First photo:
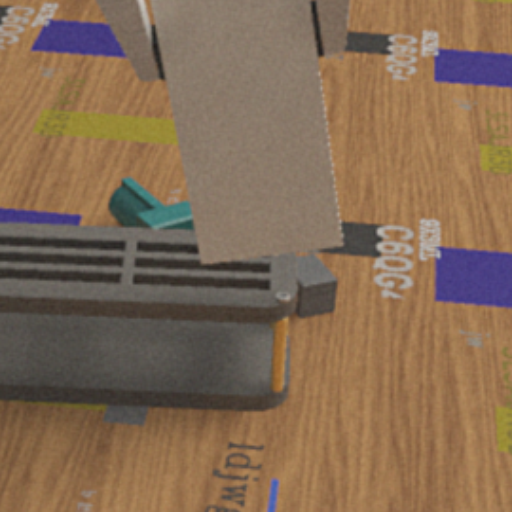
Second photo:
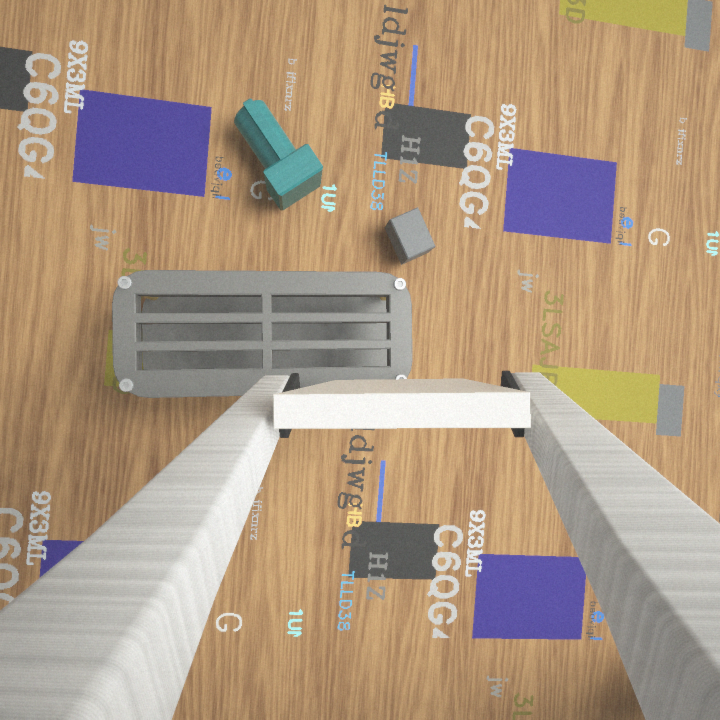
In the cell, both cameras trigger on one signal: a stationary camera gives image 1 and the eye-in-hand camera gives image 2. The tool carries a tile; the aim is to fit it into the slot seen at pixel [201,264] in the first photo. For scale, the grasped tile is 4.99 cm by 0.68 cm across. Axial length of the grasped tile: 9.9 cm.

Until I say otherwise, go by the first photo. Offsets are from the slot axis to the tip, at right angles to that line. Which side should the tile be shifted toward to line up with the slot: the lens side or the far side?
the far side

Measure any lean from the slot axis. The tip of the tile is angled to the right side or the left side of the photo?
It is angled to the right side.

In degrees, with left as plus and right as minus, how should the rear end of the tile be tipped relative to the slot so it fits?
-11°

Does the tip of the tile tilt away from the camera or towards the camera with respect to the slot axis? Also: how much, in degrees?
1 degree towards

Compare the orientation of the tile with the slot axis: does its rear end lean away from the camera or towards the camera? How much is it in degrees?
1 degree away
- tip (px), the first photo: (272, 250)
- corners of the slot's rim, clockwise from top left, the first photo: (134, 256), (269, 262), (269, 272), (133, 266)
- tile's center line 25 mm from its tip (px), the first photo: (261, 188)
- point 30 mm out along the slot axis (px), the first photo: (204, 193)
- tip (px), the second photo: (398, 387)
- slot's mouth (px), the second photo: (331, 330)
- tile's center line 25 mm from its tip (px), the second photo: (398, 391)
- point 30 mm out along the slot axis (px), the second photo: (336, 326)
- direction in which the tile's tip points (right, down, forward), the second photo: [0.08, 0.01, 1.00]
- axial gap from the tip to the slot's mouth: 21.2 mm
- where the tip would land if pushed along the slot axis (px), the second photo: (389, 385)
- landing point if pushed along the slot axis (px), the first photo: (268, 301)

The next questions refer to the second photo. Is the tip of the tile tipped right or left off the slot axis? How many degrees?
11 degrees right

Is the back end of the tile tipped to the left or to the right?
left
